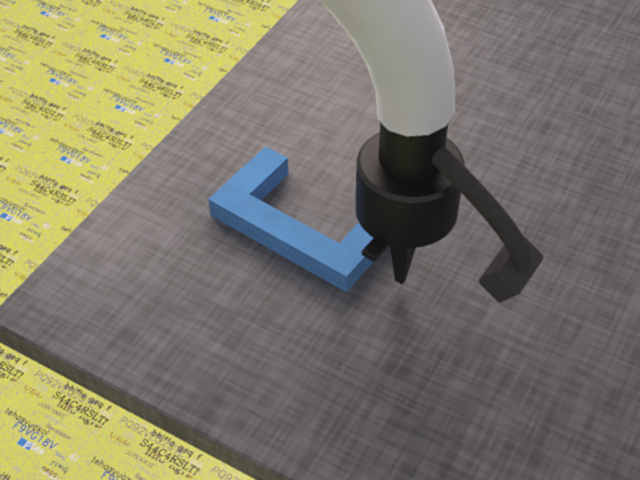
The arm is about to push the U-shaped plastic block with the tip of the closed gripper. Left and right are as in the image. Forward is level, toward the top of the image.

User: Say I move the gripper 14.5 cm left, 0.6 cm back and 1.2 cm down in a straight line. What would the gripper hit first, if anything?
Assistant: The U-shaped plastic block
